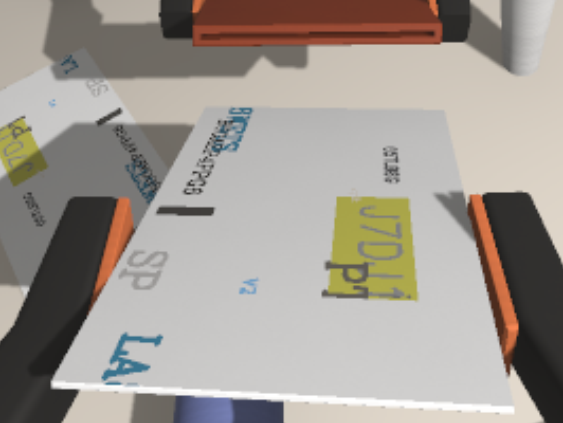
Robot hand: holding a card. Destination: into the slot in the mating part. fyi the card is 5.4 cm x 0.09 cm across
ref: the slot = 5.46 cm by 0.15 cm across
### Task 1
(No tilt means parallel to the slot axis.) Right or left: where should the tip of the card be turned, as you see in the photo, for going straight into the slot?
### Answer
left

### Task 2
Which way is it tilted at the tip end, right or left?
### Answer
right

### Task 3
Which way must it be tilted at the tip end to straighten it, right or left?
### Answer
left

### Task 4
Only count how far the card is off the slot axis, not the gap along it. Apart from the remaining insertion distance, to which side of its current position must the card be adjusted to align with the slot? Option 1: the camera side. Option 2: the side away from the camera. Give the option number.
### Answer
1

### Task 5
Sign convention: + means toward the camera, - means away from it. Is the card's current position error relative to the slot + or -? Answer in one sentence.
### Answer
The error is -.

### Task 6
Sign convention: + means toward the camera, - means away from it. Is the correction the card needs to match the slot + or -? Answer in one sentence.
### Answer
The correction is +.
